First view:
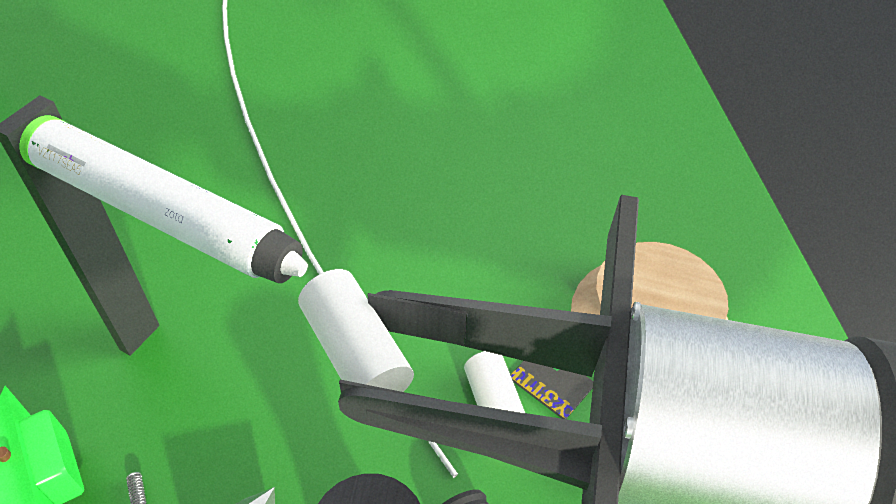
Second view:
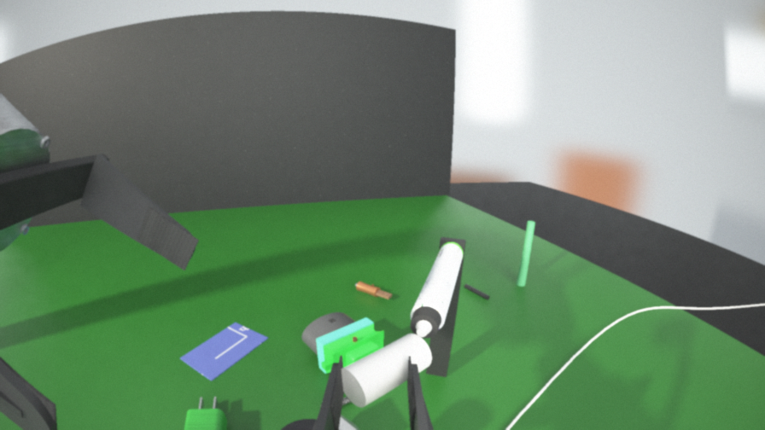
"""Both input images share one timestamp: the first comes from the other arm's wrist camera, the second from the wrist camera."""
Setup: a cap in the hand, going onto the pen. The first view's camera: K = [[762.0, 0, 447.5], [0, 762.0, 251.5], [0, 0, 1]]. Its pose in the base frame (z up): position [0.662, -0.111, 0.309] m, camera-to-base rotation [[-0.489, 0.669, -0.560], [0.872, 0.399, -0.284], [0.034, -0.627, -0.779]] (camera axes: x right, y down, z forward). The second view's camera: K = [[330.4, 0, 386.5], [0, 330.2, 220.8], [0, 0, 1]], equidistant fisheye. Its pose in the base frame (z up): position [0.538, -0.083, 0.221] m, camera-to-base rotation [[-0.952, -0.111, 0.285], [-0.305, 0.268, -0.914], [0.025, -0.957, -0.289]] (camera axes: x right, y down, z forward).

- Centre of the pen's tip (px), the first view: x=302, y=269
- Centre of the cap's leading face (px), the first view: x=325, y=290
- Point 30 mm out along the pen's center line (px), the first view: x=388, y=312
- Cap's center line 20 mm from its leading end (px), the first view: x=355, y=339
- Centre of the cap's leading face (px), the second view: x=417, y=350
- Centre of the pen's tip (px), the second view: x=421, y=333
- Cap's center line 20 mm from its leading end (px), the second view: x=385, y=369
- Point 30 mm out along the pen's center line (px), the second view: x=405, y=373
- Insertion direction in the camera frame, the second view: [0.31, -0.27, 0.91]
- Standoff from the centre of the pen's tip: 7.7 mm
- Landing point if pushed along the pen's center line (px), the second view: x=420, y=341
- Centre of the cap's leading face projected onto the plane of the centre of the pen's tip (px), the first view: x=305, y=279
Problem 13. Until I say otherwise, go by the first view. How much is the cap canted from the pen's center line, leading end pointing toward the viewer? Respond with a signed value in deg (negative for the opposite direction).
-15.7
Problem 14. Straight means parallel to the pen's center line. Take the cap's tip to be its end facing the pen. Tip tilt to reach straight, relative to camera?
15.7° toward the camera.
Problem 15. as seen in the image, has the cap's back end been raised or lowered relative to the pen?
it's been lowered.
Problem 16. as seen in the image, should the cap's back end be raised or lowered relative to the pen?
it should be raised.
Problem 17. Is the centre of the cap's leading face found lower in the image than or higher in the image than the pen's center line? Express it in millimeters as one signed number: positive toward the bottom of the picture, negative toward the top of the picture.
2.5
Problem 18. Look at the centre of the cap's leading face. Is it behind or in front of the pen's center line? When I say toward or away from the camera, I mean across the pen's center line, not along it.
Behind
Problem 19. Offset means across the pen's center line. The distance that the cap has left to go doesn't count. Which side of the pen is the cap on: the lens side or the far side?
the far side
